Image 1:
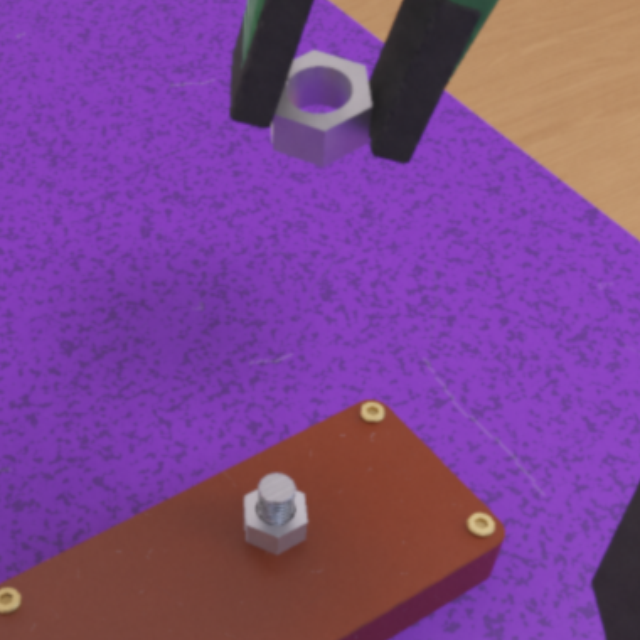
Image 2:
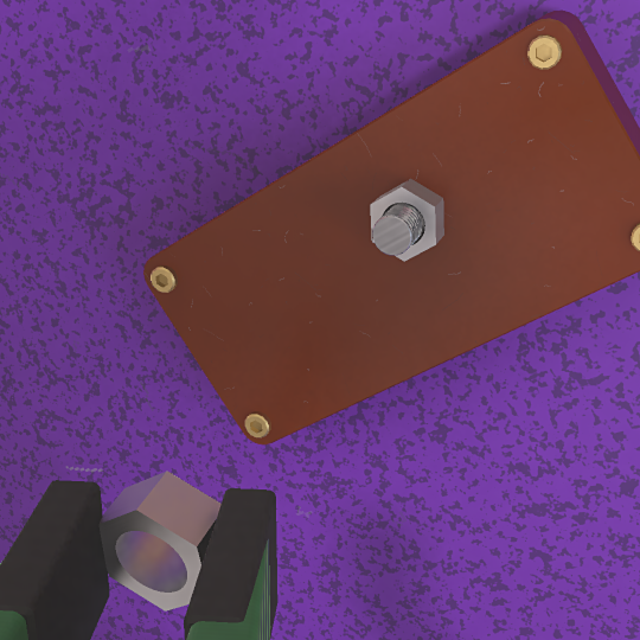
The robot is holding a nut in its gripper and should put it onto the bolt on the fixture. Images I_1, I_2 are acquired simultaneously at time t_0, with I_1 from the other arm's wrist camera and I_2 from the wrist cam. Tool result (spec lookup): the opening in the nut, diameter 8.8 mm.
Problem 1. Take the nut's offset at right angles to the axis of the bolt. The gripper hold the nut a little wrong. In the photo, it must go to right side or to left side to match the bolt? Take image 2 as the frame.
Left side

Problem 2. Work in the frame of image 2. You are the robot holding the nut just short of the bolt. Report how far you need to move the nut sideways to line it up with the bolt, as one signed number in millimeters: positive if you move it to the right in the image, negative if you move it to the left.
-2.2 mm

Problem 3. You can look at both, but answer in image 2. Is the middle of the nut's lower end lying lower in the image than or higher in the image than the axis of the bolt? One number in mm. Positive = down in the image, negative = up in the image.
6.3

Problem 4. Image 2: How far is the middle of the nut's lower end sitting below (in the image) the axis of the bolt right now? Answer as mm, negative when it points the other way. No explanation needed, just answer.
6.3

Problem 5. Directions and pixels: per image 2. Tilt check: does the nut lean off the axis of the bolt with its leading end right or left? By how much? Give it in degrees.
3° right

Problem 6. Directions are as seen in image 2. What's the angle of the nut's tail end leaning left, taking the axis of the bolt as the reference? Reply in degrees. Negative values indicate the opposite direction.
3

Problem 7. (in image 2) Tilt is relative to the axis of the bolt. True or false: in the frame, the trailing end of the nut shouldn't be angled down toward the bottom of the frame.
True

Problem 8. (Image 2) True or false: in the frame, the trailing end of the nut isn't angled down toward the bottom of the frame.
False
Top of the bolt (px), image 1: (276, 487)
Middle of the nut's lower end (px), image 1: (318, 128)
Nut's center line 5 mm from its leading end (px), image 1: (319, 100)
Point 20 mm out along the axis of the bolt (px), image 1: (280, 425)
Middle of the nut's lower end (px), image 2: (181, 520)
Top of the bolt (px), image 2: (391, 236)
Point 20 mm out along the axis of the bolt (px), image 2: (357, 270)
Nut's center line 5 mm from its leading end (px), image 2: (159, 550)
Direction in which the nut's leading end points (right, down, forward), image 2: [0.36, -0.52, 0.78]
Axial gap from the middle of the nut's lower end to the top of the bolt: 89.8 mm
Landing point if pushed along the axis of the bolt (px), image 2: (402, 269)
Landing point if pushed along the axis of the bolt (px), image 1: (288, 512)

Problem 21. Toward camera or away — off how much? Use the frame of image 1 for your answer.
6.1 mm toward the camera.

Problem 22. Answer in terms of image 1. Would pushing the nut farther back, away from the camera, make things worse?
No
